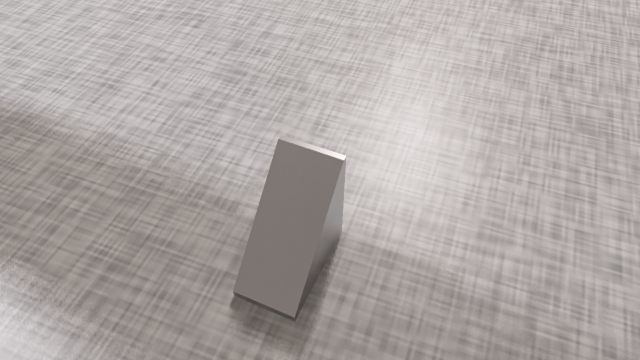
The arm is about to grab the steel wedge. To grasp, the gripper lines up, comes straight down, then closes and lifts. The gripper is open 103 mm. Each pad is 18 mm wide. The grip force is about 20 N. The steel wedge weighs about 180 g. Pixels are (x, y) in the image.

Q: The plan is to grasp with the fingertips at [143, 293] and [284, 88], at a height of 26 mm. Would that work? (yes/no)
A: no
